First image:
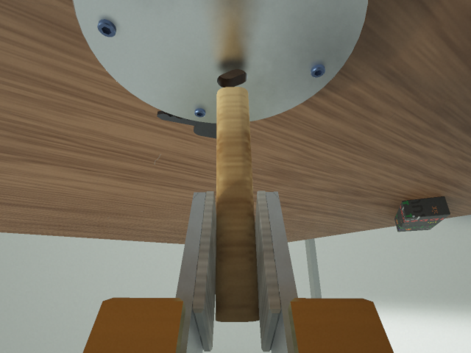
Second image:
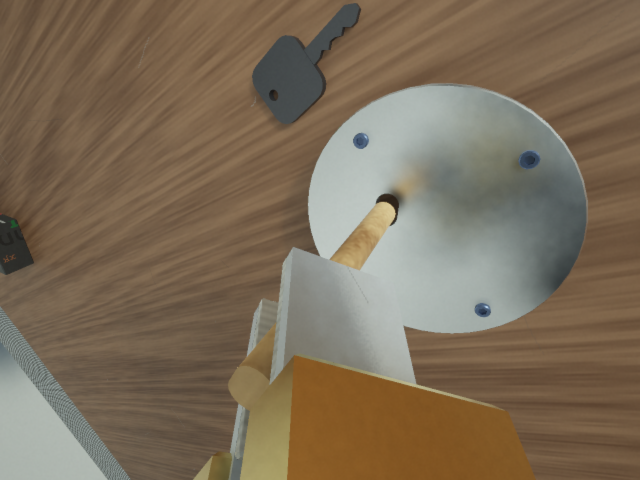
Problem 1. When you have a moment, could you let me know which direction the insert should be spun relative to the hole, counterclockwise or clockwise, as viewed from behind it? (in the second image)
Counterclockwise

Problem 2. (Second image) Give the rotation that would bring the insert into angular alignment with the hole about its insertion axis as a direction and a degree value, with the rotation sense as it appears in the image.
anticlockwise 27.5 deg
